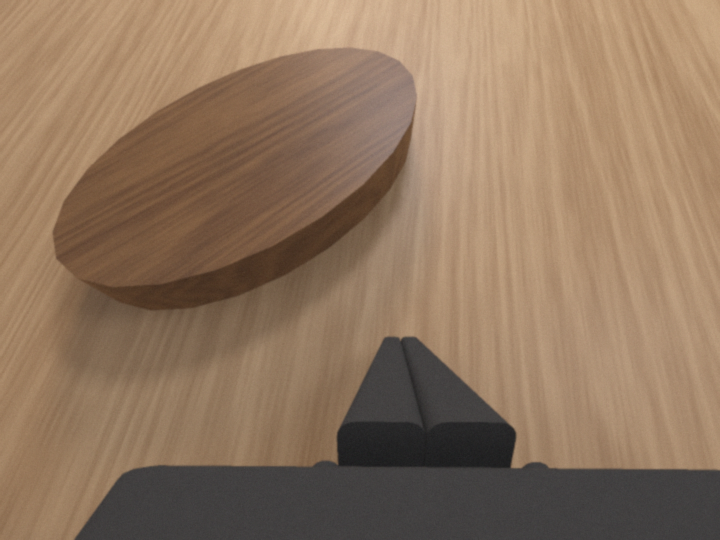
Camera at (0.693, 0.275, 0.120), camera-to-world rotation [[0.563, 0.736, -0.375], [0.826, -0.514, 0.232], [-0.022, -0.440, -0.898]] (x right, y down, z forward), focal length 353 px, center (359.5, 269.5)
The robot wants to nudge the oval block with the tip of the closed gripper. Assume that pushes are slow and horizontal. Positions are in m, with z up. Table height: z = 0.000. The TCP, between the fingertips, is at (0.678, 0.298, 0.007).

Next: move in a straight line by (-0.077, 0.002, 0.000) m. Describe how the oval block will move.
It slides along with almost no turn.

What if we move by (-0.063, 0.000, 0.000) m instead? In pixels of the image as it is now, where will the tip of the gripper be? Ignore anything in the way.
(301, 221)

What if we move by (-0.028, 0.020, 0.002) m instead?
(395, 257)
